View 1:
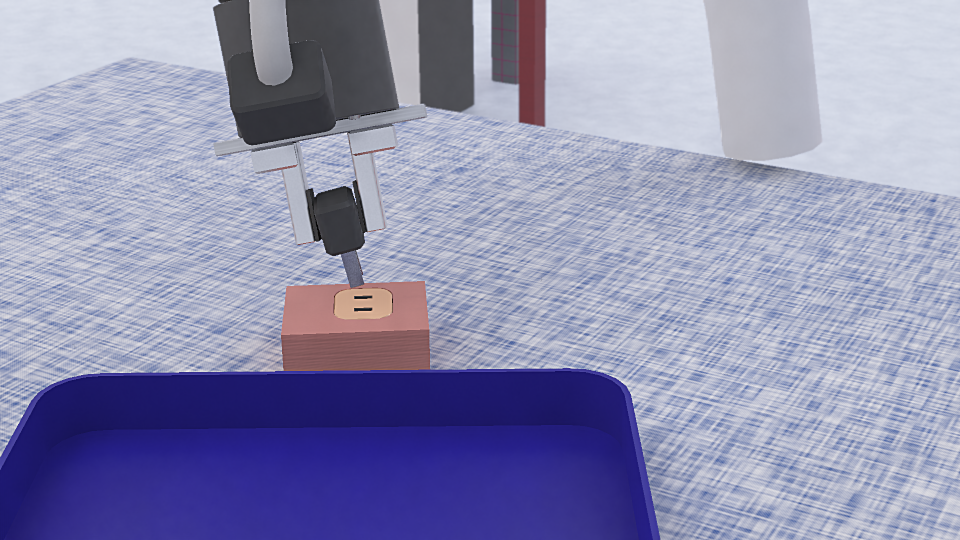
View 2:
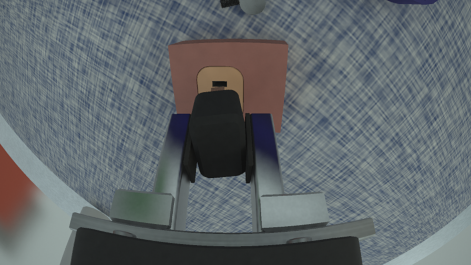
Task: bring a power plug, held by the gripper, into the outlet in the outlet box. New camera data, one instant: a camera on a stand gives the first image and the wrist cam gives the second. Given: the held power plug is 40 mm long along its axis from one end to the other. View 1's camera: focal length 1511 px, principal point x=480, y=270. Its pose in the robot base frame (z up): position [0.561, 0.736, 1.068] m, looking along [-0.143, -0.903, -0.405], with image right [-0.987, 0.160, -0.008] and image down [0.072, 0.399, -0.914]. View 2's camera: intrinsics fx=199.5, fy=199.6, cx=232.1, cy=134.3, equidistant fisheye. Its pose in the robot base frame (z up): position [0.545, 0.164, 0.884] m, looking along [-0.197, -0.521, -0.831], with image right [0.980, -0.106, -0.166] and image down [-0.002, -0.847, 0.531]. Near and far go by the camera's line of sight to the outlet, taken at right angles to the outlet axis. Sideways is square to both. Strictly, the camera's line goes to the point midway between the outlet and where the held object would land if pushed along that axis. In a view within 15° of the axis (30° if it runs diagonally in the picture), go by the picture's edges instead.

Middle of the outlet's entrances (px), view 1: x=363, y=303
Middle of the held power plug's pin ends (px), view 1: x=357, y=281
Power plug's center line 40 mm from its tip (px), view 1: x=332, y=197
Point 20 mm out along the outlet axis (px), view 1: x=361, y=262
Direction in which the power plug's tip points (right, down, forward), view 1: [0.24, 0.90, 0.36]
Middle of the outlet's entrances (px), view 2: x=220, y=94
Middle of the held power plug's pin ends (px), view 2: x=219, y=100
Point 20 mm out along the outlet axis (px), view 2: x=210, y=110
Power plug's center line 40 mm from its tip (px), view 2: x=220, y=152
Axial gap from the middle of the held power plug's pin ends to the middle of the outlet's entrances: 11.7 mm
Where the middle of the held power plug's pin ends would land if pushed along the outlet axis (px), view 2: x=224, y=91
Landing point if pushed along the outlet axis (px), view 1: x=358, y=305
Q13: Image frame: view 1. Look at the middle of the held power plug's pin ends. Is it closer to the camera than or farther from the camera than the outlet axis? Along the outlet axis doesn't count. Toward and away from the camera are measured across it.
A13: Closer
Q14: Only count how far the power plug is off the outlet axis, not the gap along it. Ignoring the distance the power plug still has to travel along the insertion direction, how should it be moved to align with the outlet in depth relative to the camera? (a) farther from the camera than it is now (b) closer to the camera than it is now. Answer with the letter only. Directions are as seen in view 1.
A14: a
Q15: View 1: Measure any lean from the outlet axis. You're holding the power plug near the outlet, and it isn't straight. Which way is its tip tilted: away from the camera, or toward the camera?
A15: toward
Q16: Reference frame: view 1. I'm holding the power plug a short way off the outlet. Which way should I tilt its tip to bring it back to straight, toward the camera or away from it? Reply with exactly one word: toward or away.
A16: away
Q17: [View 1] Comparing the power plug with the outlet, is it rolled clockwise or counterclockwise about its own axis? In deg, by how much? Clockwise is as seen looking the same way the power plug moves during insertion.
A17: Counterclockwise, 3°
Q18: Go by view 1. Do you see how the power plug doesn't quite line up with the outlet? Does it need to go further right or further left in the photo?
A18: It needs to go further right.
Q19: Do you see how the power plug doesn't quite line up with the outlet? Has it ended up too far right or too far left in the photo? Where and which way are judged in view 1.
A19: It's ended up too far left.
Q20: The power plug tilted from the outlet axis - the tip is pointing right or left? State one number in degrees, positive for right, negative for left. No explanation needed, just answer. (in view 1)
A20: 13
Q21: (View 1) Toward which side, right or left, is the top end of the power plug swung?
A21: left
